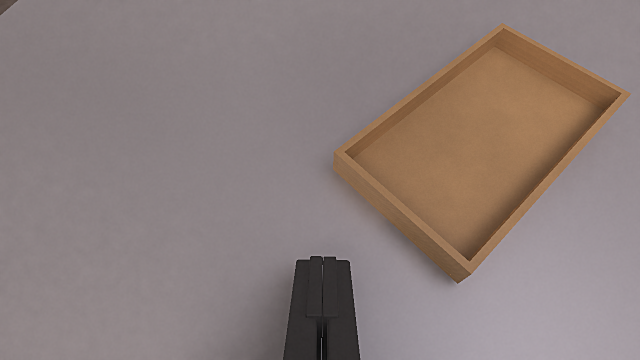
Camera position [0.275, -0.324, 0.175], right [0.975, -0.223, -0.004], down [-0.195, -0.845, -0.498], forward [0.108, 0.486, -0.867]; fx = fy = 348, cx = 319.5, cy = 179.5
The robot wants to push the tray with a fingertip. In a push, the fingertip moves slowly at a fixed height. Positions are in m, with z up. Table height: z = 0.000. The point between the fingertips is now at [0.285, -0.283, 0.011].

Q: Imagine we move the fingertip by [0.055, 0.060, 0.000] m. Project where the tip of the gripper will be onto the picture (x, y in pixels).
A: [392, 152]

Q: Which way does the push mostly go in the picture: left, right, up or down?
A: up

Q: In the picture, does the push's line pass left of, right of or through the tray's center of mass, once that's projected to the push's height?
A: Left of it

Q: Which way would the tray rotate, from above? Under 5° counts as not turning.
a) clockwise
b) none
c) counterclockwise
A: a
